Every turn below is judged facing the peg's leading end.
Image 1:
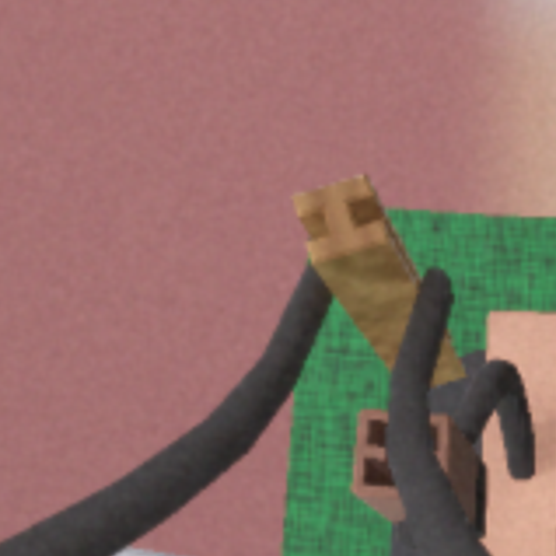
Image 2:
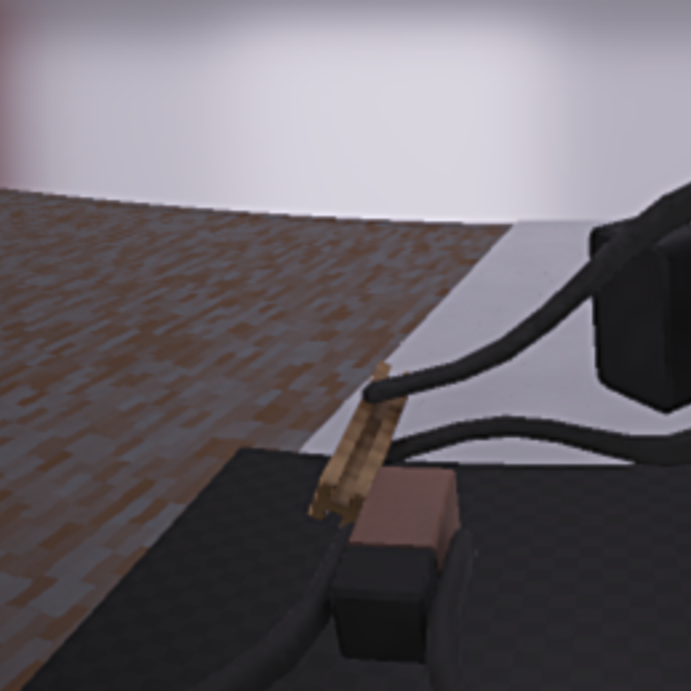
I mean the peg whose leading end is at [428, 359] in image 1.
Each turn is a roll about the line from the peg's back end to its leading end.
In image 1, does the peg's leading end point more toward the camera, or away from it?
away

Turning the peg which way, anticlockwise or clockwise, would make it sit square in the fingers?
anticlockwise

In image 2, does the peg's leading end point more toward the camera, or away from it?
toward
